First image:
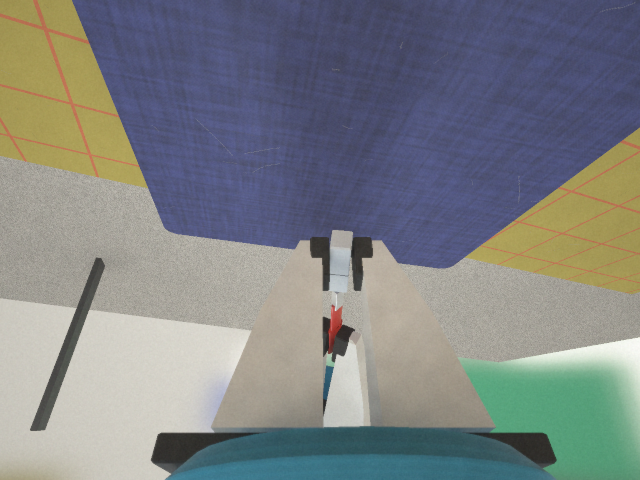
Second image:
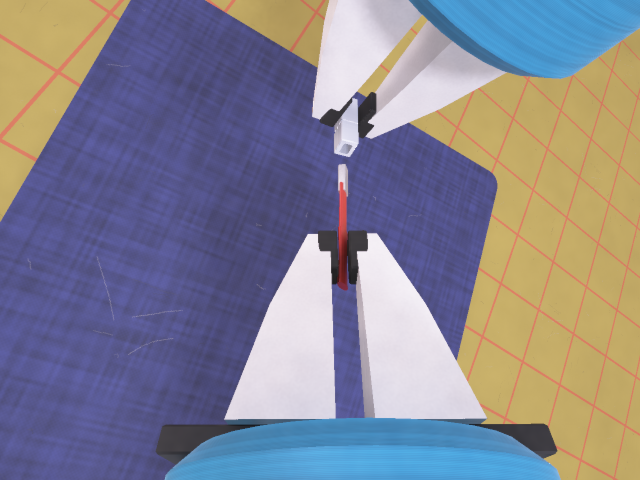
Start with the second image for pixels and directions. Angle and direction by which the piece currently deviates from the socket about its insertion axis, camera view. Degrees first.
36° counterclockwise
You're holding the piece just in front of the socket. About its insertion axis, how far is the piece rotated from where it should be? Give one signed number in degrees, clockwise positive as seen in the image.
-36°
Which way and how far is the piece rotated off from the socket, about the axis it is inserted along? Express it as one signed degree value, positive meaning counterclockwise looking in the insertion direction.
+36°
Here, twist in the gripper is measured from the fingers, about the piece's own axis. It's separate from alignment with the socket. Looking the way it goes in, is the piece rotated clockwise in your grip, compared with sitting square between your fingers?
No
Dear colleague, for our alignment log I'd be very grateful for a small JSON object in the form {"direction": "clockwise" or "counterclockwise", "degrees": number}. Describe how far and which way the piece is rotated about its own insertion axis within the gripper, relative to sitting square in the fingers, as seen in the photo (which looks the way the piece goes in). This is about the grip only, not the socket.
{"direction": "counterclockwise", "degrees": 17}
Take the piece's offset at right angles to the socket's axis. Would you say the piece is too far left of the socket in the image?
Yes
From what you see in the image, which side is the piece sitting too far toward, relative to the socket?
The left
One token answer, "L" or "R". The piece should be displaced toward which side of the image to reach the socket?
R
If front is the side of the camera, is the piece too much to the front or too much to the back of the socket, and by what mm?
Too much to the back, 2 mm.
